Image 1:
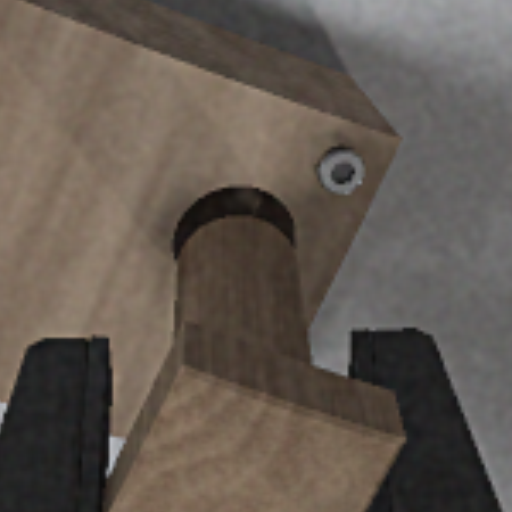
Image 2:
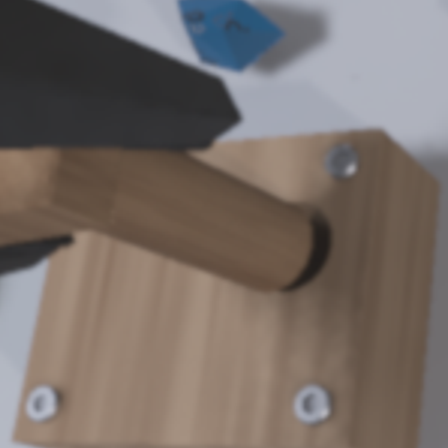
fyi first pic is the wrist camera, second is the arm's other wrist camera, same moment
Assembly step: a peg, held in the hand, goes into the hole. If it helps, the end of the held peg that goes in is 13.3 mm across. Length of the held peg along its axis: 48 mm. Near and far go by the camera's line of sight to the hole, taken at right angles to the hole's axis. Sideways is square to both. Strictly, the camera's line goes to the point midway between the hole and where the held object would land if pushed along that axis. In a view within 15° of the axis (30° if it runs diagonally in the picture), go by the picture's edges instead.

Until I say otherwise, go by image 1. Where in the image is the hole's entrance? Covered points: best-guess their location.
(234, 241)

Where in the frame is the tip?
(237, 268)

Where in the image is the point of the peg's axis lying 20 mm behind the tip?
(241, 348)

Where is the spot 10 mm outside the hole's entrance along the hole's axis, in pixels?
(251, 280)

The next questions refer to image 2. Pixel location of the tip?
(277, 248)

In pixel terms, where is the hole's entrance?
(289, 246)

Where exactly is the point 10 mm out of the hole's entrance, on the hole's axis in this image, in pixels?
(254, 224)

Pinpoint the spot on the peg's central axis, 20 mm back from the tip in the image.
(178, 206)

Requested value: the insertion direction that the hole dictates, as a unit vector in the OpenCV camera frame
[0.34, 0.36, 0.87]

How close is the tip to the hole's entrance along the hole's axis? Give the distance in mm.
3.8 mm

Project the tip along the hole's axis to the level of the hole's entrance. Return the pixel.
(289, 256)

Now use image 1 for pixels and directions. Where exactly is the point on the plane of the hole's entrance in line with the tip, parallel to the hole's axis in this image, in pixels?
(231, 254)

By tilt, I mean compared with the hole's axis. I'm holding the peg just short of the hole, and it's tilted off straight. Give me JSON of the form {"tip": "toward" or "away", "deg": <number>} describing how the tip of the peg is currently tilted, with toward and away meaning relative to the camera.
{"tip": "away", "deg": 6}

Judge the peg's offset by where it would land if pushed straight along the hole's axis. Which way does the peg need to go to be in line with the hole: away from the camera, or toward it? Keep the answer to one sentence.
It needs to go toward the camera.
